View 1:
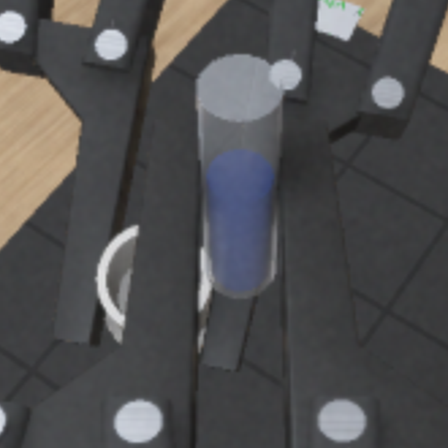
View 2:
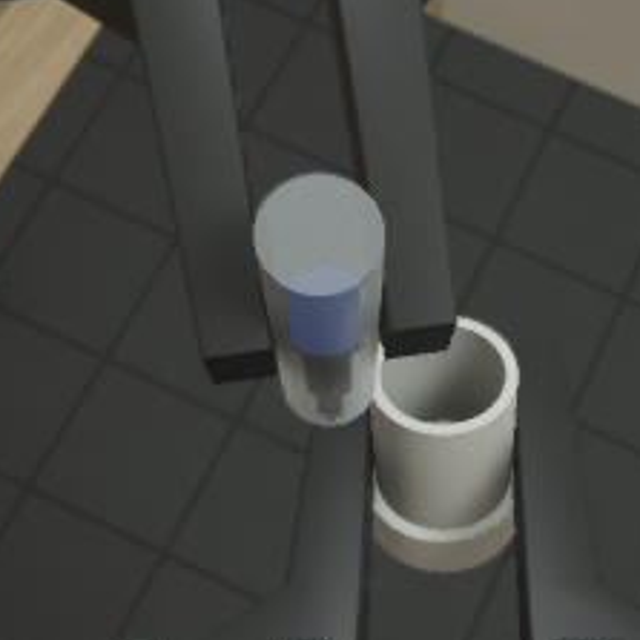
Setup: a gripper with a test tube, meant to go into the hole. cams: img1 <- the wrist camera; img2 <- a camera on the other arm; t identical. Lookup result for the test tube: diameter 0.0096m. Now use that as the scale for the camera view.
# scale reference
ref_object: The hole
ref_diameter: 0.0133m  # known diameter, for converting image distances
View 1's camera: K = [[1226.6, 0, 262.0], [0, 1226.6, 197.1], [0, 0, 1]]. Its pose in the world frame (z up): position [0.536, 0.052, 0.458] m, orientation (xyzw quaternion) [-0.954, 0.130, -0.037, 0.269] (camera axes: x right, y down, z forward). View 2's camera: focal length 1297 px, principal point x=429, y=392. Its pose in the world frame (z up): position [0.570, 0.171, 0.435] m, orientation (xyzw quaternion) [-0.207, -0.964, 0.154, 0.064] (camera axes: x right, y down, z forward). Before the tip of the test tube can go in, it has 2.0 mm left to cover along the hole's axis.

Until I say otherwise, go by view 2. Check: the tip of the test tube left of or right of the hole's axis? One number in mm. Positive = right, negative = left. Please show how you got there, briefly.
Tip at x=329, y=382, hole at x=442, y=373
Gap along the axis ≈ 2.0 mm
Pushed straight in, it lands at x=330, y=394
Its miss has a component of 113.4 px left
Scale that way ≈ 9.6 px/mm
Offset = 113.4 / 9.6 = 11.8 mm
=> -11.8
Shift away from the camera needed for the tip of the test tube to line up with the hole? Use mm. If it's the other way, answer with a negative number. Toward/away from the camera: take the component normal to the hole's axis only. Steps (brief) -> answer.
Tip at x=329, y=382, hole at x=442, y=373
Gap along the axis ≈ 2.0 mm
Pushed straight in, it lands at x=330, y=394
Its miss has a component of 14.6 px toward the camera
Scale that way ≈ 7.61 px/mm
Offset = 14.6 / 7.61 = 1.9 mm
=> 1.9
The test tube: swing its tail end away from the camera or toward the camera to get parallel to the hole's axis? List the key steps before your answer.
If it were straight, the test tube would be seen about 38° from end-on
It's seen about 16° from end-on
Its tail end leans 38 - 16 = 22° toward the camera, so its tip points away from the camera
=> Away
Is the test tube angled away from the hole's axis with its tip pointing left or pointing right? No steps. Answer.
Left
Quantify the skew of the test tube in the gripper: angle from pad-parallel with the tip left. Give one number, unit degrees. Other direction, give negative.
0
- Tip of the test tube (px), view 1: x=240, y=271
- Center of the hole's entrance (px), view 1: x=154, y=278
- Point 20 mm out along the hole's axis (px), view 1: x=142, y=252
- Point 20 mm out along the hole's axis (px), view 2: x=442, y=240
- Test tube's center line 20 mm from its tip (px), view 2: x=325, y=319
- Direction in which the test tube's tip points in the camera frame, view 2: [-0.06, 0.27, 0.96]
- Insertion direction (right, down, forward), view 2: [0.01, 0.60, 0.80]
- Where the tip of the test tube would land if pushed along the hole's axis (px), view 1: x=240, y=273
